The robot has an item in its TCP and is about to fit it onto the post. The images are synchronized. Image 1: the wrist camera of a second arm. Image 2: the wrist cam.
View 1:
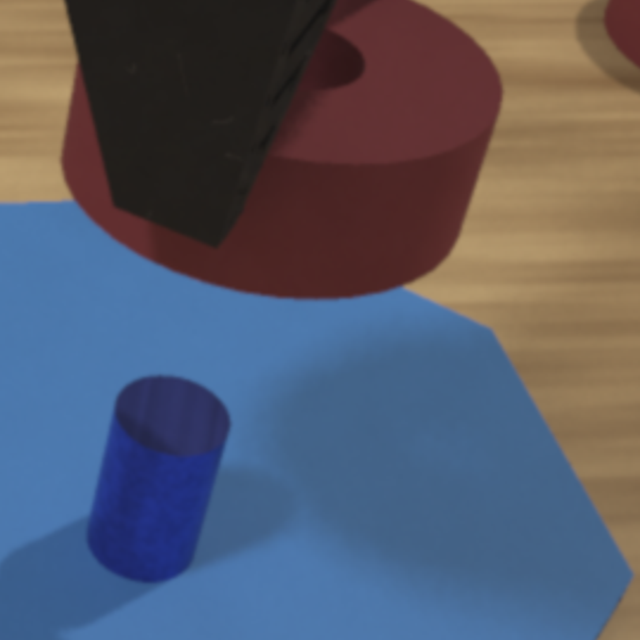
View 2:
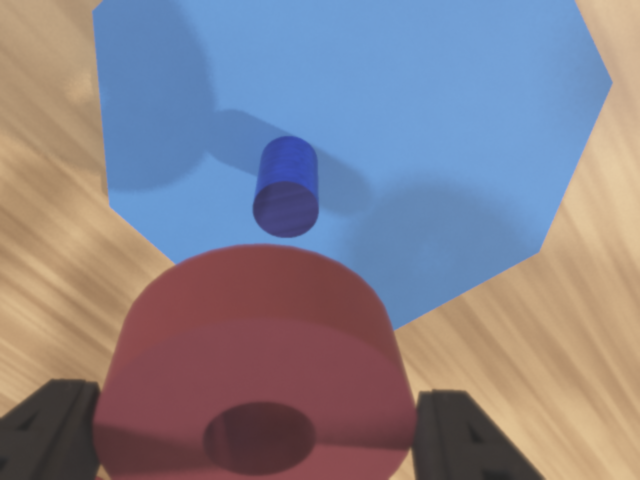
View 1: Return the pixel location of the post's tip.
(172, 414)
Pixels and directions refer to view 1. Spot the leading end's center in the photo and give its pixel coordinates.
(258, 184)
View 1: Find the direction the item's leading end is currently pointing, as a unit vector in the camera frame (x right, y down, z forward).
[-0.07, 0.80, 0.60]
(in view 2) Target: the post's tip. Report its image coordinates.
(285, 210)
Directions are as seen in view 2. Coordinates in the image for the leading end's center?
(260, 355)
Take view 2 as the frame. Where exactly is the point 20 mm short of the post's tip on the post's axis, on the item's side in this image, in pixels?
(281, 266)
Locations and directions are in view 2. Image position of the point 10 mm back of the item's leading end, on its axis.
(260, 404)
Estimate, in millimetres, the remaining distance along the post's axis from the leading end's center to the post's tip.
39 mm
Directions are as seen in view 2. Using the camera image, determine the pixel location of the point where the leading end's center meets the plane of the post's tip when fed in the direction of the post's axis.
(273, 224)
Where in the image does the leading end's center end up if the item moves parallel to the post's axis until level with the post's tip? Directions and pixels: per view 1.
(190, 438)
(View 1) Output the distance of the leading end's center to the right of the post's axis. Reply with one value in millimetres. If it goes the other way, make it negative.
3
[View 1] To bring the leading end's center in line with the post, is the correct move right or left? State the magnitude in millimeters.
3 mm left
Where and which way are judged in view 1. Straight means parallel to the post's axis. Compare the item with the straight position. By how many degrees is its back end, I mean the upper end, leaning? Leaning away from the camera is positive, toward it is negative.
+5°
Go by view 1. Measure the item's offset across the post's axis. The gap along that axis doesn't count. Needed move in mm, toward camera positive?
-3 mm
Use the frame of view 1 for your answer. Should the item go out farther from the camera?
Yes
